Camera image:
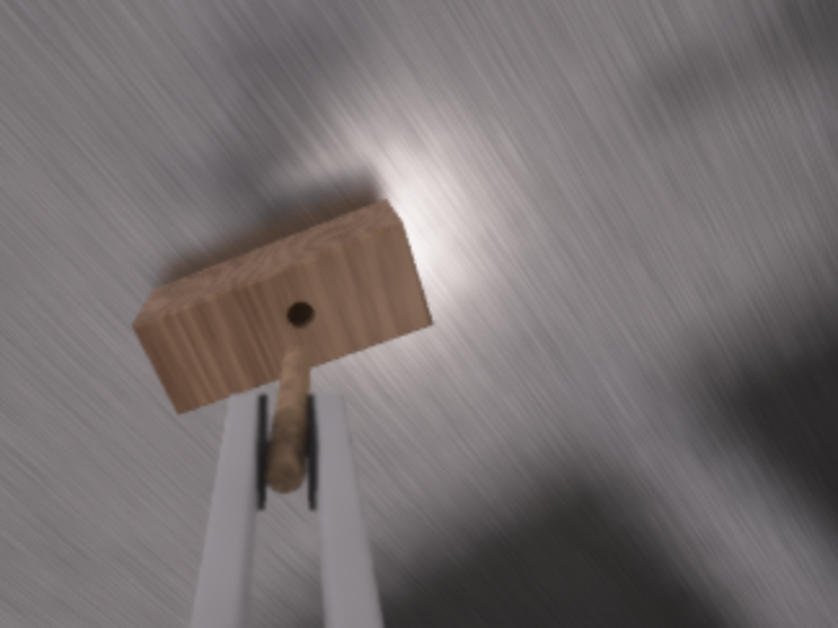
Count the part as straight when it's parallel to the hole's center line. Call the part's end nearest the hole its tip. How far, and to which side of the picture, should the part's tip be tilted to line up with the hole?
3° to the left

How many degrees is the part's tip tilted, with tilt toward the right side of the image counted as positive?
3°

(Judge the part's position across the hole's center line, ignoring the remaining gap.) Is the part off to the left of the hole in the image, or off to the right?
It's off to the left.

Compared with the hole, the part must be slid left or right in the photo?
Right

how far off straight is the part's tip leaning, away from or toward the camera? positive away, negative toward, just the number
+4°

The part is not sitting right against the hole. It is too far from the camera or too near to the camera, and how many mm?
Too far from the camera, by 4.8 mm.

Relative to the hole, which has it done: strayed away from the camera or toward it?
away

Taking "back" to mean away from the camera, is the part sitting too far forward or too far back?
too far back
